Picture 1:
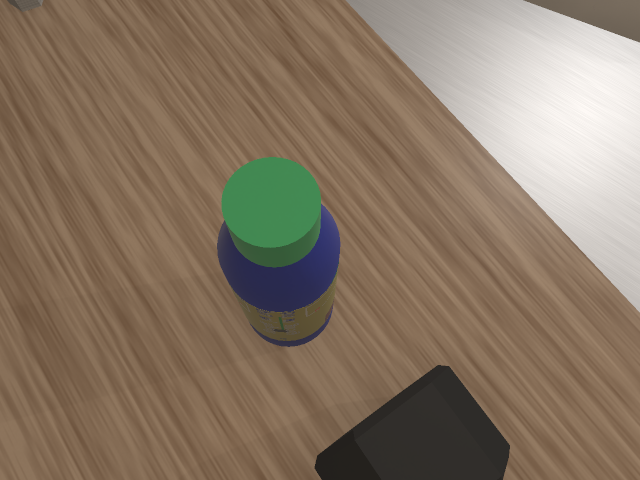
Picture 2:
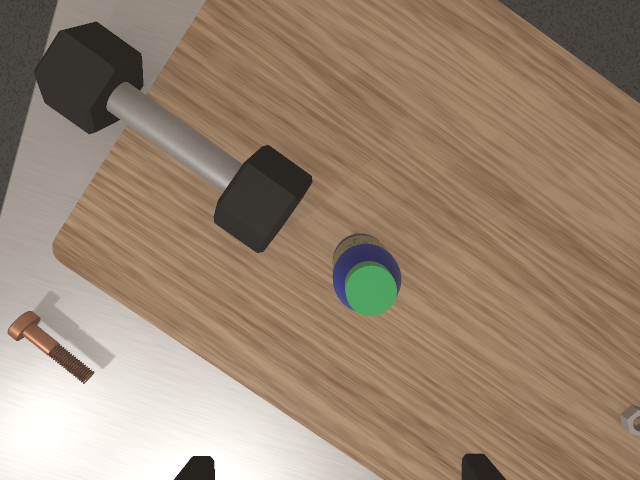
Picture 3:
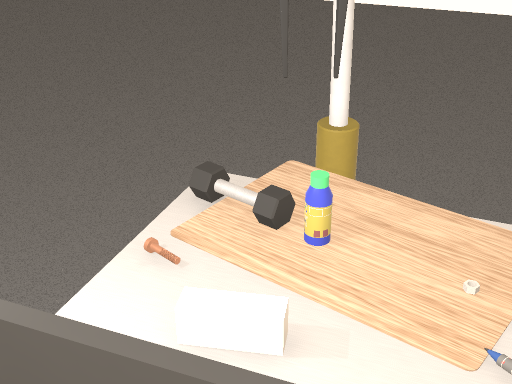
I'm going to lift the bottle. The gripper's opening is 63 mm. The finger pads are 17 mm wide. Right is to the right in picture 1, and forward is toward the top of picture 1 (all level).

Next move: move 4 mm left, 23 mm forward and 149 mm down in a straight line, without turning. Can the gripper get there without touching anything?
Yes.
